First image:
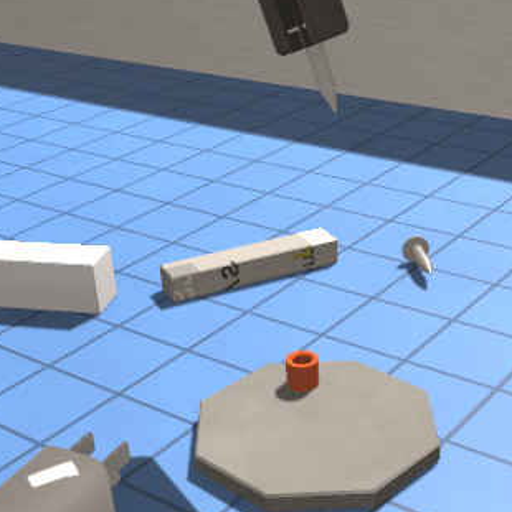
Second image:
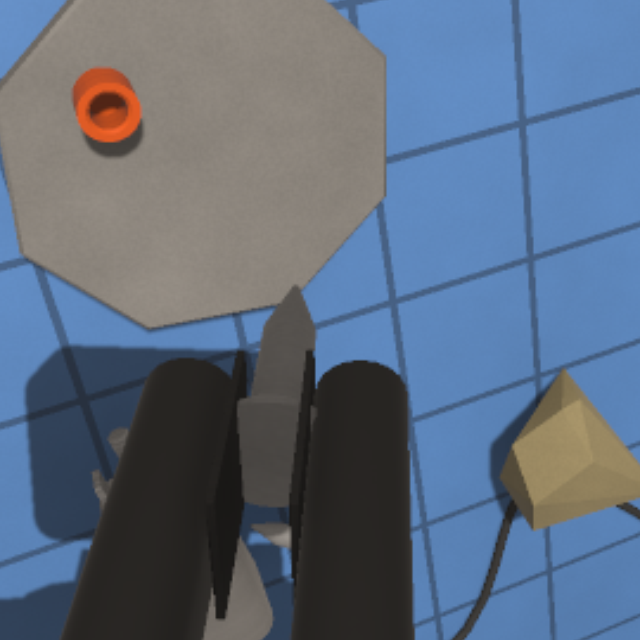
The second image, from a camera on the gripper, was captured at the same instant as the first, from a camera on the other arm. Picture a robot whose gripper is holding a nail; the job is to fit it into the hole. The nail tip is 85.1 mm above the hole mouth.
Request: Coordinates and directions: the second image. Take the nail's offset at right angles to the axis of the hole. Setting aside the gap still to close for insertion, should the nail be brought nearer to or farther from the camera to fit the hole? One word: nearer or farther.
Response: farther
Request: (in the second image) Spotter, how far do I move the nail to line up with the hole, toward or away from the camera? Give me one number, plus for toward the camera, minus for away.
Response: -3.9 mm
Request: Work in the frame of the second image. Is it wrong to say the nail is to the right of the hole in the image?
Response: No
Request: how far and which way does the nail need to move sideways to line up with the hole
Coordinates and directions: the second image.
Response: 12.6 mm left
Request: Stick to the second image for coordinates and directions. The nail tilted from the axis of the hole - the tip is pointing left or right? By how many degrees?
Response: 20.9 degrees right
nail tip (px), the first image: x=335, y=112
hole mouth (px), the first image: x=302, y=358
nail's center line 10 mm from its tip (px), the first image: x=324, y=78
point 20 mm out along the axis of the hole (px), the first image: x=299, y=306
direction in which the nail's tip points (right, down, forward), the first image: [0.34, 0.89, 0.31]
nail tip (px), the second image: x=296, y=288
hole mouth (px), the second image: x=109, y=112
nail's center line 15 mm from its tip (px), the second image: x=283, y=374
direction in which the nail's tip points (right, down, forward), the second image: [0.01, -0.49, 0.87]
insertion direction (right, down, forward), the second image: [-0.35, -0.41, 0.84]
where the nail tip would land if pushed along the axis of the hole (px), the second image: x=165, y=66
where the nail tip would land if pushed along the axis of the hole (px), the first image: x=340, y=360
